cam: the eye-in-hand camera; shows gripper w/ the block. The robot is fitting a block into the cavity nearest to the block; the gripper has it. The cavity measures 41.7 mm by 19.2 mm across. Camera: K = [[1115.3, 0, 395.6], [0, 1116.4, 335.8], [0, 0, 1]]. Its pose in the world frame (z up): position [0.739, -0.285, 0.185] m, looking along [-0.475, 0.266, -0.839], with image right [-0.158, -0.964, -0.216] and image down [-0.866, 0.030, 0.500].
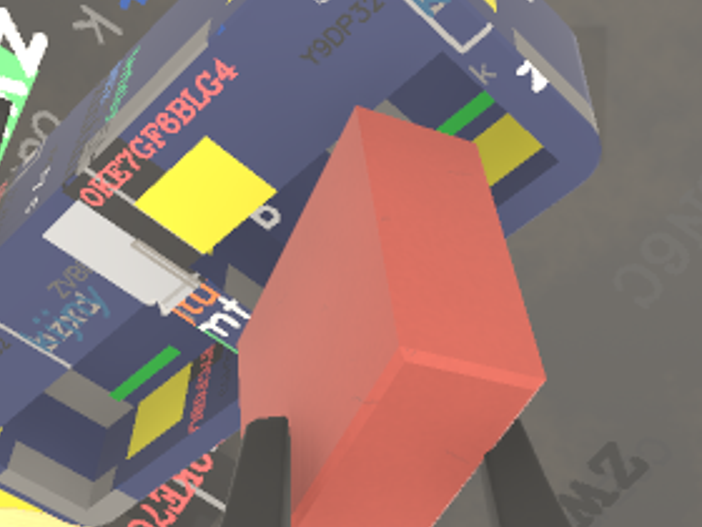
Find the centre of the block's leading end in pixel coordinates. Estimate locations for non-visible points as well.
x=348, y=245

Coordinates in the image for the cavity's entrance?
x=366, y=216

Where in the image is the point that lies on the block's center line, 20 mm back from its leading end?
x=367, y=373

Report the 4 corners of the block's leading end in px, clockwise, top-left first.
x=358, y=109, x=465, y=142, x=339, y=356, x=245, y=335

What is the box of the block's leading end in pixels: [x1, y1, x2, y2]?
[245, 109, 465, 356]

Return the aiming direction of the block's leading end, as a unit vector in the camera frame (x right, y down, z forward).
[-0.13, -0.71, 0.69]

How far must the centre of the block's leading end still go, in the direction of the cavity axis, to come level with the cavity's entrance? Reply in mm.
3 mm

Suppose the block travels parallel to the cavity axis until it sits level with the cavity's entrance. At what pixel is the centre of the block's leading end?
x=348, y=227

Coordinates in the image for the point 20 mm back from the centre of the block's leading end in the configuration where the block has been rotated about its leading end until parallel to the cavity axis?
x=342, y=369

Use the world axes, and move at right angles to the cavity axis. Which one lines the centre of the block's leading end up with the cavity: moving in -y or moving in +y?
-y

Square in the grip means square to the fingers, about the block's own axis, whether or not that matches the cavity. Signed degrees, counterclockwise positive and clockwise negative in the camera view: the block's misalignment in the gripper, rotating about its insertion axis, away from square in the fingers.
-28°

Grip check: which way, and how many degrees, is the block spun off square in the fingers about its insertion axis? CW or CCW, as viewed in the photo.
CW 28°

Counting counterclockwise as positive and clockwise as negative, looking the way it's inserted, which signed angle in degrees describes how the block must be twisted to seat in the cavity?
-21°

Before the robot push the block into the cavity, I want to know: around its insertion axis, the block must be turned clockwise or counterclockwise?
Clockwise

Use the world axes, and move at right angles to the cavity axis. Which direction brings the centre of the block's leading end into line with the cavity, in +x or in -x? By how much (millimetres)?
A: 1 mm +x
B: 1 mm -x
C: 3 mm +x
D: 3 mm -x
A

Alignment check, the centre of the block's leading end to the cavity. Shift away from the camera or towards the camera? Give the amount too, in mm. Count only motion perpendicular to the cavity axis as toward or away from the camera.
2 mm towards

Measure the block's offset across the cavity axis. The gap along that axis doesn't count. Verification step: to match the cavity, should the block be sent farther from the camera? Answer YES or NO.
NO

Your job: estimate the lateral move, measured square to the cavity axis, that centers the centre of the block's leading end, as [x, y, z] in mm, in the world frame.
[1.2, -2.3, -0.1]

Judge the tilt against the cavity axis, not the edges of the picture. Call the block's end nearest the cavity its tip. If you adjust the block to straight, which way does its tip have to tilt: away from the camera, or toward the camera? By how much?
Away from the camera, 2 degrees

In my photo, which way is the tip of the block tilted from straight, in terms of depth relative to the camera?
Toward the camera

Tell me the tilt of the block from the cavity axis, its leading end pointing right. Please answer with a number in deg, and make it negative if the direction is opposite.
-7

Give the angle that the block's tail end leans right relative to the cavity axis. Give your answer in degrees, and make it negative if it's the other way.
7

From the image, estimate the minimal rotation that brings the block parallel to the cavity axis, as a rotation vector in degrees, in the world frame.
[-7, 4, -1]

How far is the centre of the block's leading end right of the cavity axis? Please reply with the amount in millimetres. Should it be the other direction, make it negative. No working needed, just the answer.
-2

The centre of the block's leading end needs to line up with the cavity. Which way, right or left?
Right

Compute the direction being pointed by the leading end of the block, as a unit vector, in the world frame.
[0.31, 0.29, -0.91]

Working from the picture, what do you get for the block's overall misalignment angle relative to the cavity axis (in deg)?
8
